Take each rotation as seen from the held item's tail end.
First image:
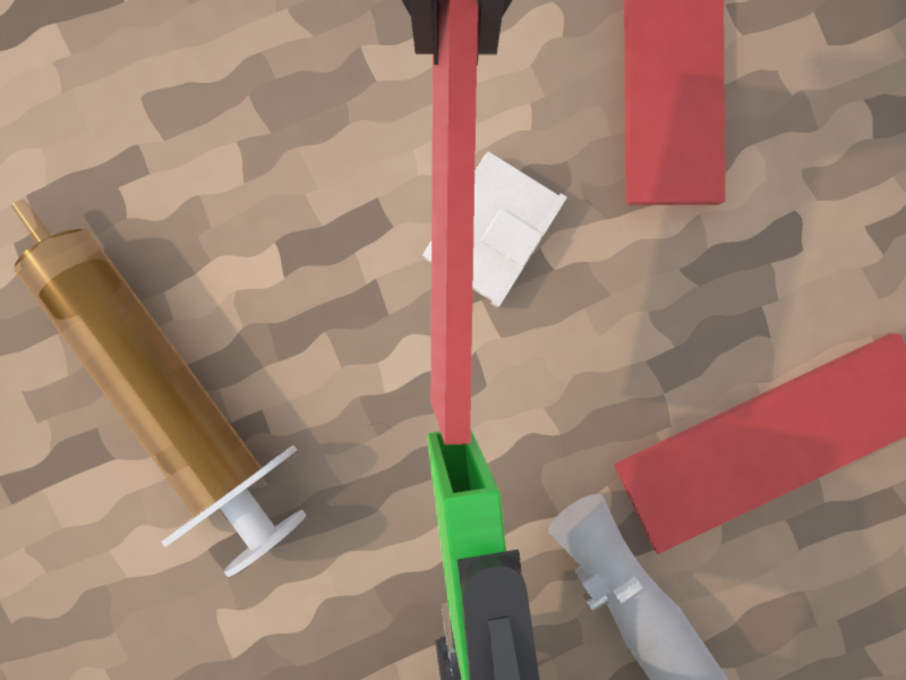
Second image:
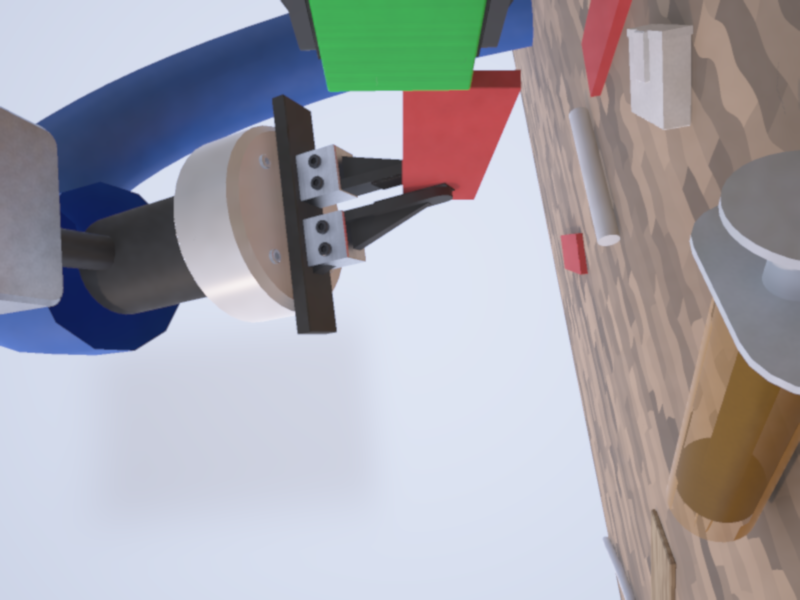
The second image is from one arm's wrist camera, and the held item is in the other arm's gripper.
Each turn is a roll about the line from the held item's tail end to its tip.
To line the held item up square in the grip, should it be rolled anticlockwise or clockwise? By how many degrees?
clockwise, 7.4 degrees
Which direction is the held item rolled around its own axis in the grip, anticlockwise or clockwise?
anticlockwise
